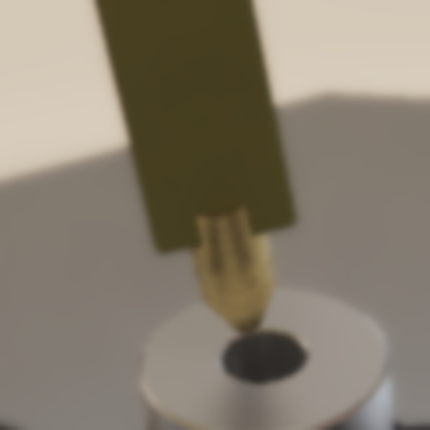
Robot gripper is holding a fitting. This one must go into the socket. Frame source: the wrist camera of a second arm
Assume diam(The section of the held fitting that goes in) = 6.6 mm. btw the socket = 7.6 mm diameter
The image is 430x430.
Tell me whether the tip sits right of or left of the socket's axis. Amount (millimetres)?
left, 1 mm
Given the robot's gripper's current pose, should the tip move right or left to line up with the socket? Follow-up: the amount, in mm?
right, 1 mm
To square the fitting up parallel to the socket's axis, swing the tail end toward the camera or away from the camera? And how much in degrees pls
away, 4 degrees
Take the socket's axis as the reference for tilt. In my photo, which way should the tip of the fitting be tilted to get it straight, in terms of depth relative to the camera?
Toward the camera
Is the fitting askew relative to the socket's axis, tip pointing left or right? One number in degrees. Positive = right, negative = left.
7
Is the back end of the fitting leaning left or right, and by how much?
Left, 7°
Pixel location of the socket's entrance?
(263, 355)
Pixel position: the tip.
(246, 322)
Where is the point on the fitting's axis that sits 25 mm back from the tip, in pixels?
(190, 71)
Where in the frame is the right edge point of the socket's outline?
(307, 352)
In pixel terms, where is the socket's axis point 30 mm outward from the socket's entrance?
(240, 39)
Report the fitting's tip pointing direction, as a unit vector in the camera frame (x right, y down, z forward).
[0.18, 0.90, 0.39]
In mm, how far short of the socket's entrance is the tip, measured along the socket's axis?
3 mm
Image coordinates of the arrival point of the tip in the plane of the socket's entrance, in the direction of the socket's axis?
(249, 354)
